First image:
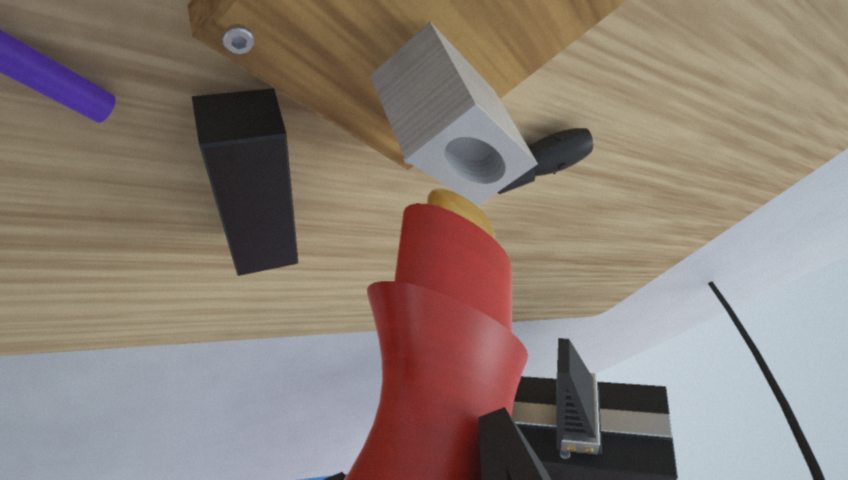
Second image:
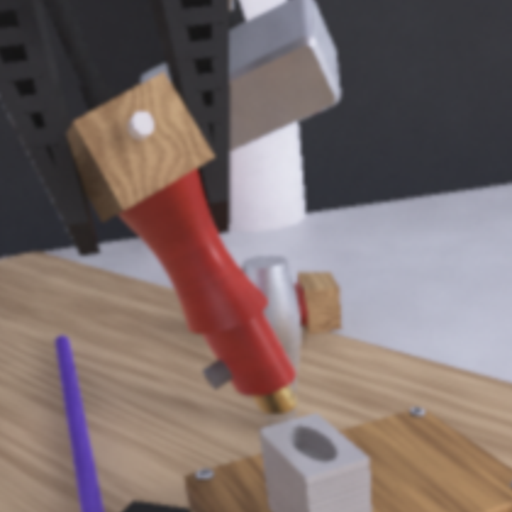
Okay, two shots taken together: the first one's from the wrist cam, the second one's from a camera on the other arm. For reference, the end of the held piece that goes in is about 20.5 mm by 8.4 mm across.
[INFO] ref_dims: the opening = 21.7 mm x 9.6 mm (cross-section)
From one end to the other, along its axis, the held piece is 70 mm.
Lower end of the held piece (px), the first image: [462, 214]
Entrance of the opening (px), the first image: [476, 162]
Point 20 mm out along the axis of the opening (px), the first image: [515, 238]
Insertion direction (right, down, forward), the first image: [-0.33, -0.81, 0.49]
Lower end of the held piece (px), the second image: [278, 404]
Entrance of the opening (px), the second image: [311, 443]
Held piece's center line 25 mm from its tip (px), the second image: [225, 312]
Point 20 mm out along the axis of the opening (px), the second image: [305, 369]
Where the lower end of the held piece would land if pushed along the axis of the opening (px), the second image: [282, 443]
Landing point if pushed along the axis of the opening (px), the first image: [443, 173]
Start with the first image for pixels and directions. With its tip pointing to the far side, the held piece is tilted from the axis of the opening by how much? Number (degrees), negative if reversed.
+8
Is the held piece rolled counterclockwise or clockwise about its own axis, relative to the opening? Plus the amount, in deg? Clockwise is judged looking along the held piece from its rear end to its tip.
Counterclockwise, 2°
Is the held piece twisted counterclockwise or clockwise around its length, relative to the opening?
Counterclockwise
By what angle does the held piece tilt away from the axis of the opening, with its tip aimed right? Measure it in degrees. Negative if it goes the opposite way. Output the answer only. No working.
+23
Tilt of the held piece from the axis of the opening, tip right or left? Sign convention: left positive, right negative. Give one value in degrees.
-23
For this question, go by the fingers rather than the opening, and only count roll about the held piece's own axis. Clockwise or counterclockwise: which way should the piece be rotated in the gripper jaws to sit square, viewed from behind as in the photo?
Clockwise
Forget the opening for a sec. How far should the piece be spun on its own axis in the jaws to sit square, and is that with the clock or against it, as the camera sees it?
12 degrees with the clock
